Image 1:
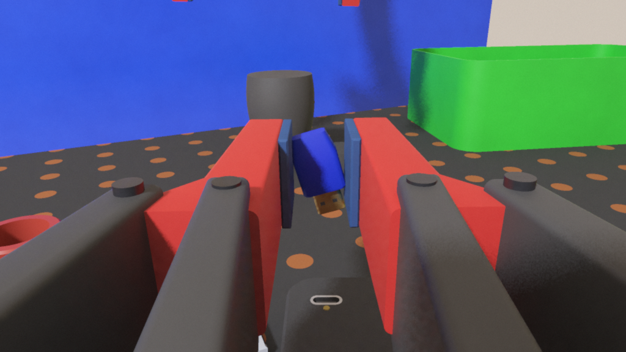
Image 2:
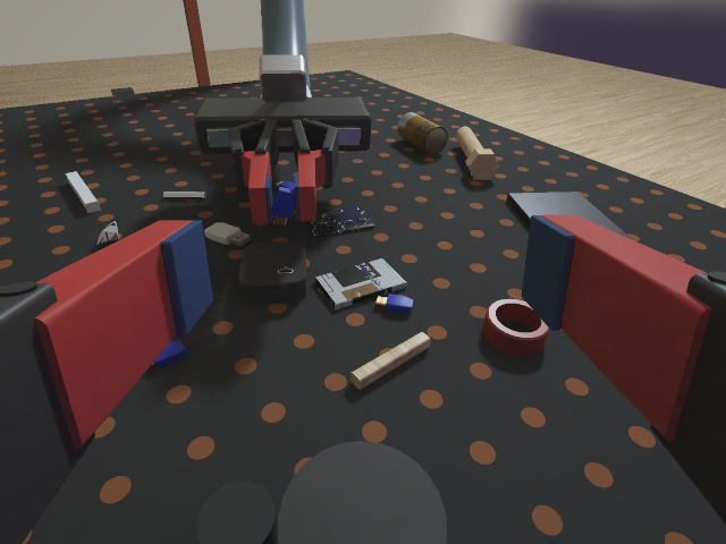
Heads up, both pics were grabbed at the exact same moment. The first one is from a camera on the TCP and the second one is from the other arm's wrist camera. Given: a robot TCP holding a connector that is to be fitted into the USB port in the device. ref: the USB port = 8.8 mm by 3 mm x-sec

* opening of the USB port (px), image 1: (326, 300)
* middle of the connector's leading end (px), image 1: (331, 210)
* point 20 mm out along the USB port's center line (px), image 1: (326, 247)
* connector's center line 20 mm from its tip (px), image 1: (312, 147)
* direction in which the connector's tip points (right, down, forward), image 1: [0.29, 0.90, 0.33]
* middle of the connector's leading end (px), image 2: (279, 224)
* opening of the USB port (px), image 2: (285, 271)
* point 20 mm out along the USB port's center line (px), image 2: (283, 246)
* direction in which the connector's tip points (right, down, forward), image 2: [-0.30, 0.78, 0.55]
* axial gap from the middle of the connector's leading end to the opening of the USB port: 34.5 mm
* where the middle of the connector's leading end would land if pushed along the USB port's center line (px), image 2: (283, 268)
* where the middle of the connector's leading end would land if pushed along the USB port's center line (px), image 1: (331, 306)
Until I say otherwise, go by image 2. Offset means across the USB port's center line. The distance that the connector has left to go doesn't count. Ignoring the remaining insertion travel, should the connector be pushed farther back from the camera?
No.
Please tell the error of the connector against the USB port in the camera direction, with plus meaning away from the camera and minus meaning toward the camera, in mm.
+3.5 mm
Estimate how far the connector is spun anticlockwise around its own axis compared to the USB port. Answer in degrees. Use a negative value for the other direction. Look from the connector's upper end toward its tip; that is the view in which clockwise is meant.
0.8
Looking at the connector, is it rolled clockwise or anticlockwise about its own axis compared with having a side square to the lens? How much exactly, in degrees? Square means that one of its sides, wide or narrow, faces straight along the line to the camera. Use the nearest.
Hard to tell from this view: probably between 14.0° clockwise and 24.0° anticlockwise. A closer look or another angle would help.
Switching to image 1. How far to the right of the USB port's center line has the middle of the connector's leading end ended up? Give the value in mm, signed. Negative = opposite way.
1.7
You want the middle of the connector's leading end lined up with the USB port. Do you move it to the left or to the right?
left
